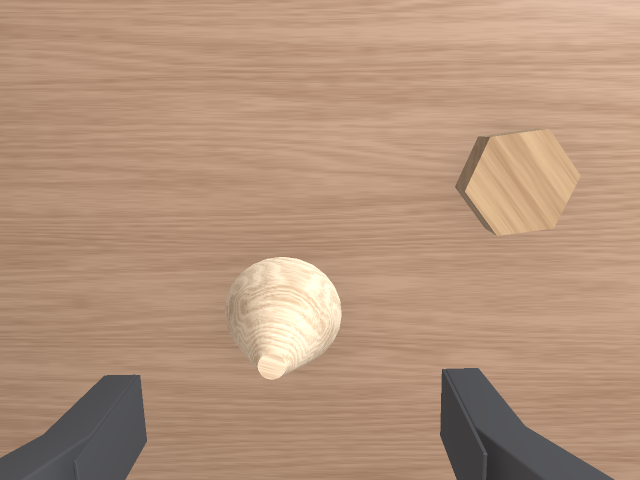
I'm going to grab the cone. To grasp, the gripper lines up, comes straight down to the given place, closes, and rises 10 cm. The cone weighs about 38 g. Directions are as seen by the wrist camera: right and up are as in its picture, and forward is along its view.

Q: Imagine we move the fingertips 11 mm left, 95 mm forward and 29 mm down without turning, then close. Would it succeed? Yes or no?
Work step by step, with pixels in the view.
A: Open fingertips: (191, 405) and (367, 402)
Their height above the table: 34 mm
Way in: clear.
Between the pads: nothing. They close 5 mm to the side of it.
Answer: No
